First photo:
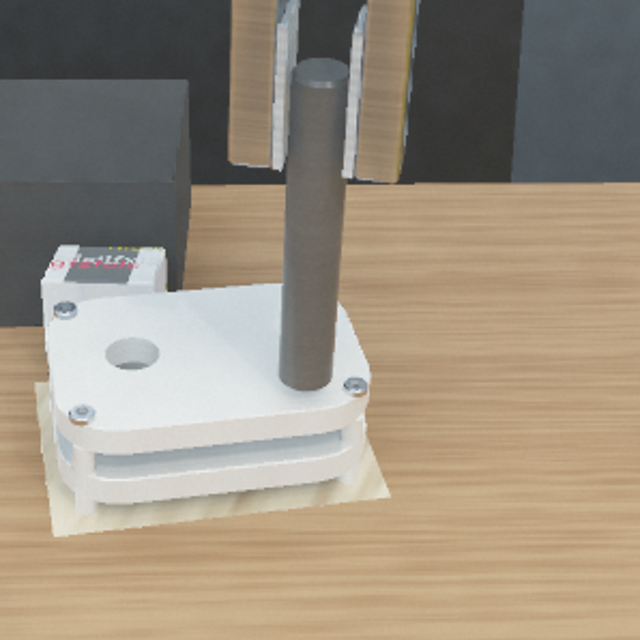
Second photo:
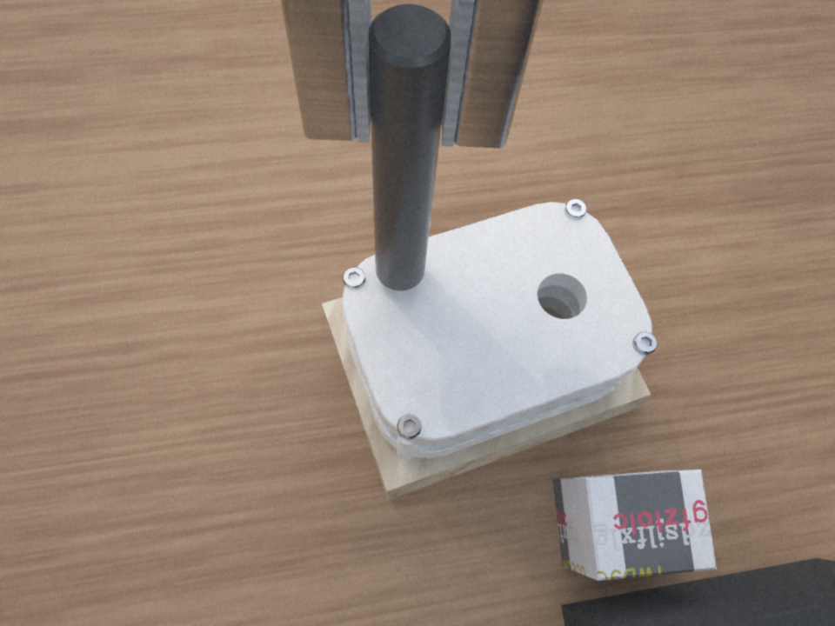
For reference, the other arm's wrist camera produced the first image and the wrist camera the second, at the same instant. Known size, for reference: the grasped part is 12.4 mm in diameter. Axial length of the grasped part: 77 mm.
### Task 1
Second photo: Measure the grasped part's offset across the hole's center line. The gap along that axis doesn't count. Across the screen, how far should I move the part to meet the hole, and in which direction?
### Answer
41 mm to the right

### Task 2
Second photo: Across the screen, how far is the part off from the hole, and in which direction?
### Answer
41 mm to the left

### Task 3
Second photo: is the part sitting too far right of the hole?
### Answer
no
